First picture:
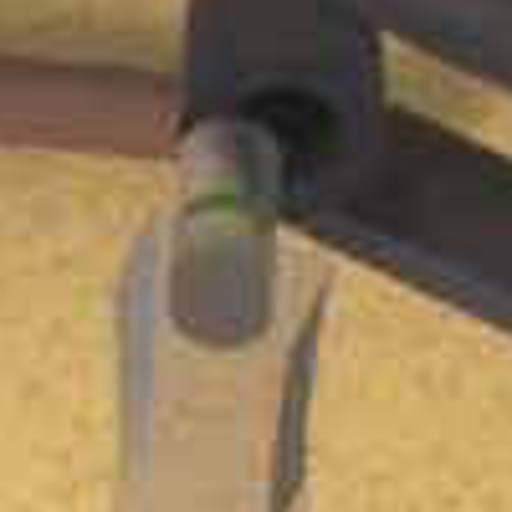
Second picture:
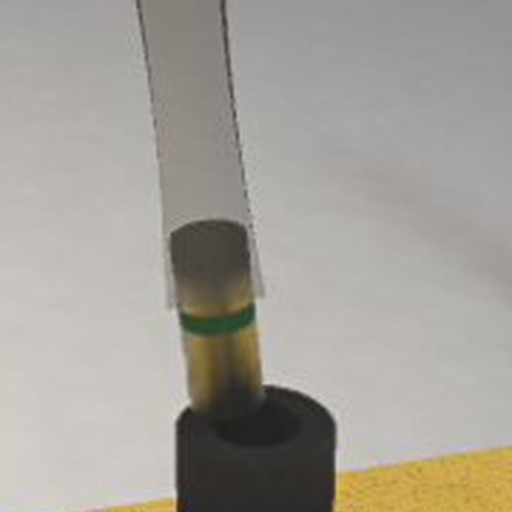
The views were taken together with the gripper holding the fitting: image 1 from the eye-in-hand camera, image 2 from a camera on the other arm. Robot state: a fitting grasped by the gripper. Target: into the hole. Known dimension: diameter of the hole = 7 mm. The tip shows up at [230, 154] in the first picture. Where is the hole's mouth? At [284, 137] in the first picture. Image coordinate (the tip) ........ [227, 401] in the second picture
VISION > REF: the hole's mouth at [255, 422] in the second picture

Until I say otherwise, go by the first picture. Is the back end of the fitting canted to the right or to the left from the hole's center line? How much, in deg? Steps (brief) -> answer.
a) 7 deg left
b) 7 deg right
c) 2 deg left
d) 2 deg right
Tip at [230, 154]
30 mm back along its center line: [208, 484]
If it were straight, that would be at [225, 442]
The difference has a component of 16.7 px to the left
At about 18.53 px/mm, that's 16.7 / 18.53 = 0.9 mm
Its back end leans asin(0.9 / 30) = 2° that way, so its tip points to the right
Answer: c
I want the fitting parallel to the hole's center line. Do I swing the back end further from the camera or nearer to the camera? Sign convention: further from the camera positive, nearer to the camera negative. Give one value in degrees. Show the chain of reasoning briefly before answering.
Tip at [230, 154]
30 mm back along its center line: [208, 484]
If it were straight, that would be at [225, 442]
The difference has a component of 43.3 px further from the camera
At about 14.98 px/mm, that's 43.3 / 14.98 = 2.9 mm
Its back end leans asin(2.9 / 30) = 6° that way, so its tip points nearer to the camera
Answer: -6
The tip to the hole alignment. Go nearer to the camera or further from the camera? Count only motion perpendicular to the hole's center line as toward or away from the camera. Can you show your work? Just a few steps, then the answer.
The first picture: tip at [230, 154], hole at [284, 137]
The second picture: tip at [227, 401], hole at [255, 422]
Let g be the gap along the axis, d the offset away from the first picture's camera, and s the offset to the right in the first picture
s ≈ -3.3 mm
In the first picture it looks 1.0 mm out along the axis: 0.51 g + 0.86 d + 0.01 s = 1.0
In the second picture it looks 1.7 mm out along the axis: 0.86 g - 0.23 d - 0.47 s = 1.7
Solving: g = 0.4 mm, d = 0.9 mm
Answer: nearer
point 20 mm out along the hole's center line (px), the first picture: [285, 318]
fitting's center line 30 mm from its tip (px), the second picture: [187, 57]
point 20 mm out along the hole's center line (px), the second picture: [257, 194]
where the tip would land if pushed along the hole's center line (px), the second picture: [227, 405]
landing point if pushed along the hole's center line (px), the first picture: [230, 151]
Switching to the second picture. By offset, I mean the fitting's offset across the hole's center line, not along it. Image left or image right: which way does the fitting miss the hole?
Image left
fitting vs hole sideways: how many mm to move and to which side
2.3 mm, right
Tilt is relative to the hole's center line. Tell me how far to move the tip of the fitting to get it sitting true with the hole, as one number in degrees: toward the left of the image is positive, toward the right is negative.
6°
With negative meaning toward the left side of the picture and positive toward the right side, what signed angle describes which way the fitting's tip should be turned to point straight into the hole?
-6°
